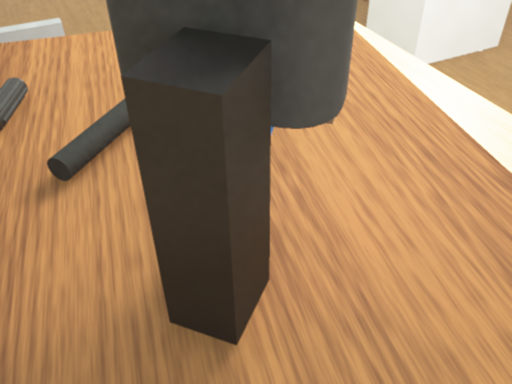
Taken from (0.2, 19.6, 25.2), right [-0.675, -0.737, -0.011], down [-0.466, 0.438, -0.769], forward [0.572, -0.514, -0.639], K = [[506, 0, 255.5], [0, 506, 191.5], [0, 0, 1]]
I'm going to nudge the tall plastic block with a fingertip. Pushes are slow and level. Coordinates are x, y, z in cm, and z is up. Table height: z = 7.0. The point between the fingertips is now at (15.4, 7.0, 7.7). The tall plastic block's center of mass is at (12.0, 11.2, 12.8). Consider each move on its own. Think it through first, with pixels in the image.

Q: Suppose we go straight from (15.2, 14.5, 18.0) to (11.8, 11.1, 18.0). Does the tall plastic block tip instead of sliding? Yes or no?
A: Center of mass: (213, 202)
Path: (55, 75) to (208, 76)
The push is 11.0 cm up, and the edge of the base is 1.8 cm past the center of mass.
Tipping takes table friction over about 0.2, and most tables have more.
Answer: Yes

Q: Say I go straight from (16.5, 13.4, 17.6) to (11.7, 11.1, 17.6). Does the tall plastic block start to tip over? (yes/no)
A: Center of mass: (213, 202)
Path: (71, 60) to (210, 86)
The push is 10.6 cm up, and the edge of the base is 1.6 cm past the center of mass.
Tipping takes table friction over about 0.2, and most tables have more.
Answer: yes
